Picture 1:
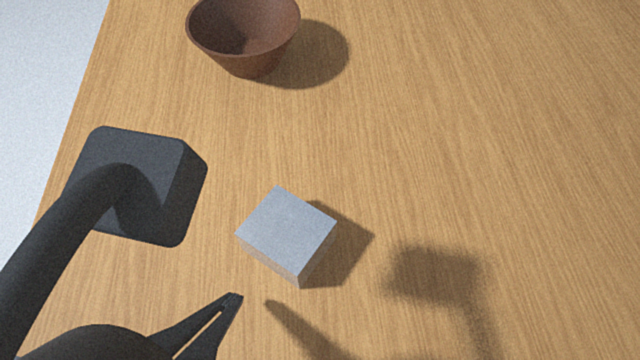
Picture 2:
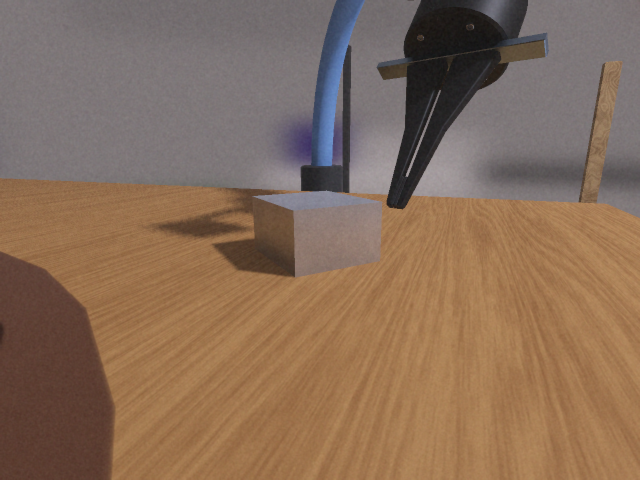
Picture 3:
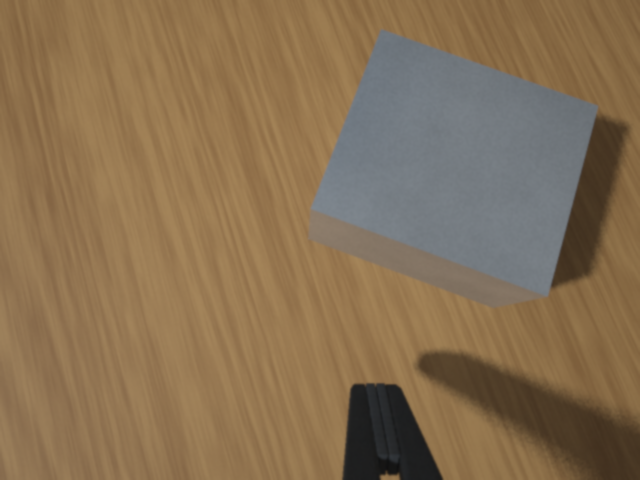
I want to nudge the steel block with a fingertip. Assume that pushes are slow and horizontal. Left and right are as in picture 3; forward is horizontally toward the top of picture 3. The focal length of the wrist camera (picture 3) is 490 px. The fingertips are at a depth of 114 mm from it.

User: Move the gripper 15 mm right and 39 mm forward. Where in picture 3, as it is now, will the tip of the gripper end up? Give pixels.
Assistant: [430, 227]

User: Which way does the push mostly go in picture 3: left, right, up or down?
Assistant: up

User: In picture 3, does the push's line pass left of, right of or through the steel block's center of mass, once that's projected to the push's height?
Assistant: Through it

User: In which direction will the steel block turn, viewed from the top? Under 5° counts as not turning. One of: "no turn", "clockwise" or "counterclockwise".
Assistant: no turn
